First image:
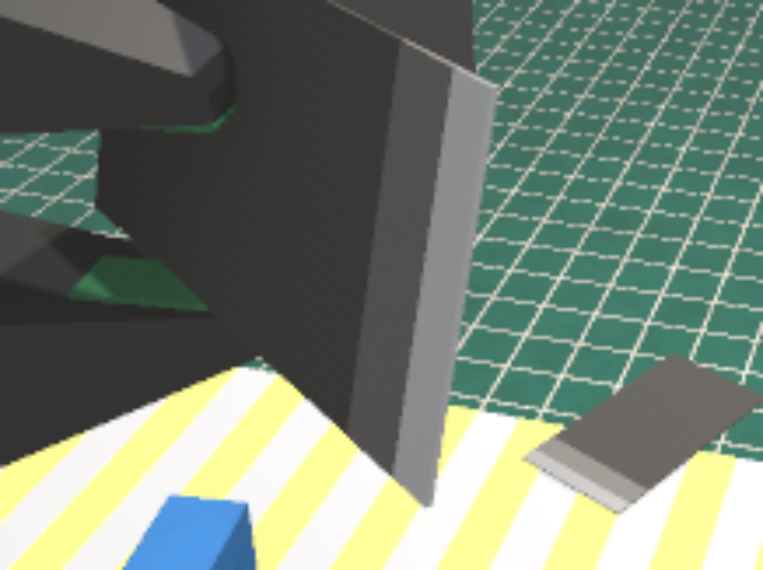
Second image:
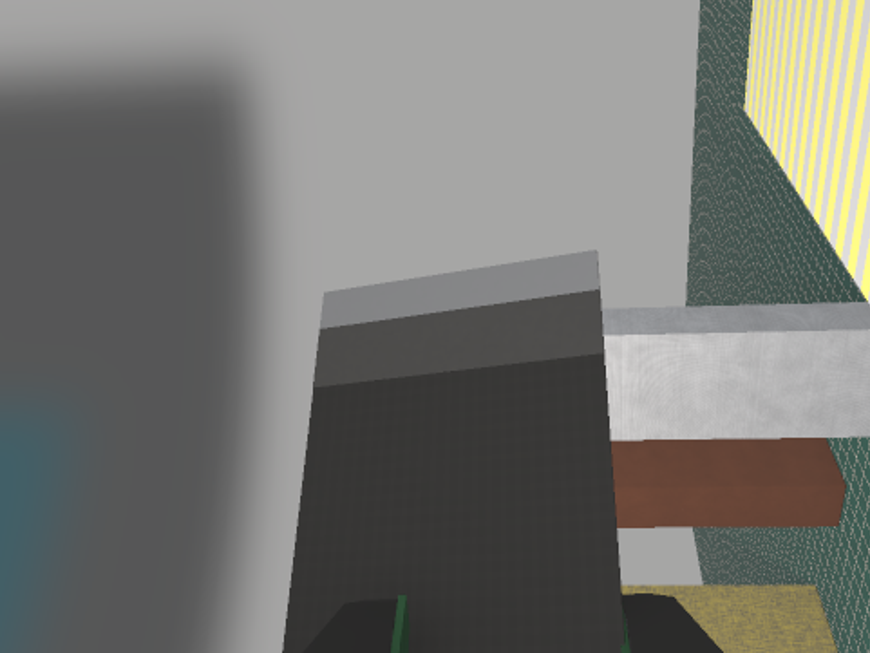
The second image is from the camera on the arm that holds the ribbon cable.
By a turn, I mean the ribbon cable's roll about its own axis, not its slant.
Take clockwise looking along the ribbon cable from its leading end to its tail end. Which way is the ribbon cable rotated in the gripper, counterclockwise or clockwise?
clockwise
